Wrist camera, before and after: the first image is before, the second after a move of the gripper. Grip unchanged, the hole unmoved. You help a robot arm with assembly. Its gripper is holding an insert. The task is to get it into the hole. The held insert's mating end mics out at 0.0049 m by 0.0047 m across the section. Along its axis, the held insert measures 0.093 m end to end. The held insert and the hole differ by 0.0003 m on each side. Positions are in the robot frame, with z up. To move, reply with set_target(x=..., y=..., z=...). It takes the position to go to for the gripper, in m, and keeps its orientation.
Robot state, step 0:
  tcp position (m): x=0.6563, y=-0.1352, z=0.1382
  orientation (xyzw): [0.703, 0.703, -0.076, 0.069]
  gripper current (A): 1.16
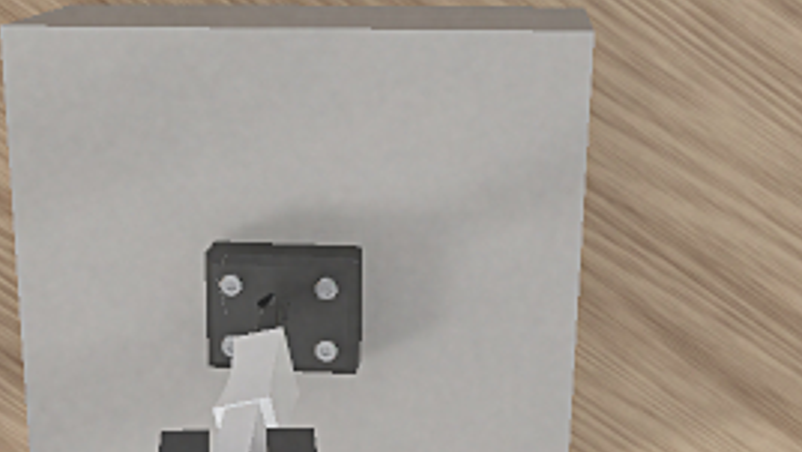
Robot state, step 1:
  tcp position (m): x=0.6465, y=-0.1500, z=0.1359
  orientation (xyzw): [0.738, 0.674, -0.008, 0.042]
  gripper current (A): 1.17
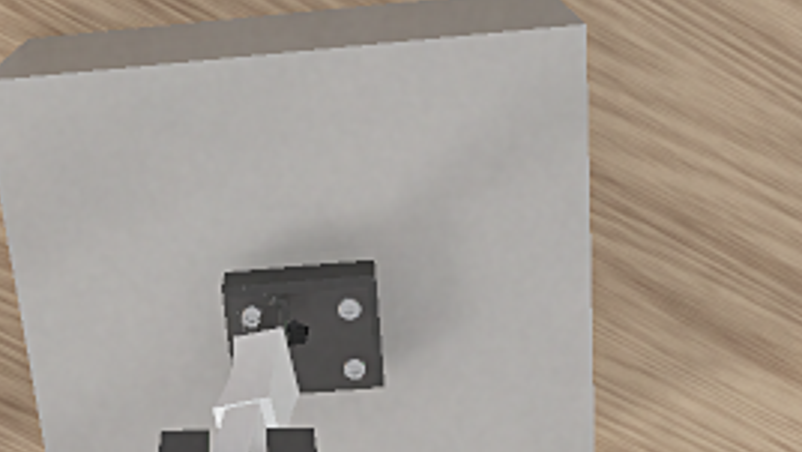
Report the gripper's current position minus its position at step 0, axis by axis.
x=-0.0098, y=-0.0148, z=-0.0023

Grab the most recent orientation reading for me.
[0.738, 0.674, -0.008, 0.042]

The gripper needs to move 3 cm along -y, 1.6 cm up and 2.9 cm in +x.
set_target(x=0.6755, y=-0.1800, z=0.1519)
